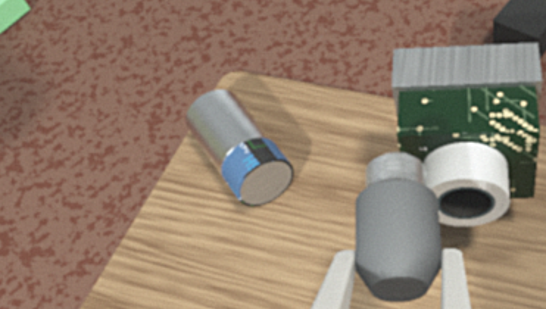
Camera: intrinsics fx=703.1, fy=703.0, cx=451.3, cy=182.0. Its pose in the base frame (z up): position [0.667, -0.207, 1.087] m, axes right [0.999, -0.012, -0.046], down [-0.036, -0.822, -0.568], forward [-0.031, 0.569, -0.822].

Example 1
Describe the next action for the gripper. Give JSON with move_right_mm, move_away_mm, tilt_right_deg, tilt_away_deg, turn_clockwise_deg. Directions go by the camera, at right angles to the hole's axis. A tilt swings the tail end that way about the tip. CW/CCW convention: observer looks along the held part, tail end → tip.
{"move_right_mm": 22.6, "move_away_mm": 36.9, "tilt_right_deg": -3, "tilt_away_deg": 0, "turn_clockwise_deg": 0}
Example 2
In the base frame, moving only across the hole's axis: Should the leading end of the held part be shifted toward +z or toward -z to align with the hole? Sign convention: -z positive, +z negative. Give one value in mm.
38.3
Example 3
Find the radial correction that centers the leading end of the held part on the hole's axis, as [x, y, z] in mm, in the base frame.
[20.0, 0.0, -38.3]
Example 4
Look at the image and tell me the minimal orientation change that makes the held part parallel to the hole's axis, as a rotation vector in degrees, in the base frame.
[0, 0, -3]
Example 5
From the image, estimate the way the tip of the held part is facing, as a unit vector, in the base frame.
[-0.06, 1.00, 0.00]
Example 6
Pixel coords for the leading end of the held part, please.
(395, 164)
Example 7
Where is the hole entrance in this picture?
(465, 203)
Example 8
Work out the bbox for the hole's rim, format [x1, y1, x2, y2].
[439, 188, 491, 217]
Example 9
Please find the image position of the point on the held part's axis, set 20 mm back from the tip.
(397, 221)
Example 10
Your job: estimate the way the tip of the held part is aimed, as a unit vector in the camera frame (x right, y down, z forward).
[-0.07, -0.82, 0.57]
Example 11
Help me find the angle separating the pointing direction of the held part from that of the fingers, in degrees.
29
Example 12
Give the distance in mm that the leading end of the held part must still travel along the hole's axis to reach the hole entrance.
10.1 mm
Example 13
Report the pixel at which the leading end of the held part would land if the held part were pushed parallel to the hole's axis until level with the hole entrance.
(396, 137)
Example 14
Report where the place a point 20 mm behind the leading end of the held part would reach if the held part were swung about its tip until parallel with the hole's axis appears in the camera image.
(393, 221)
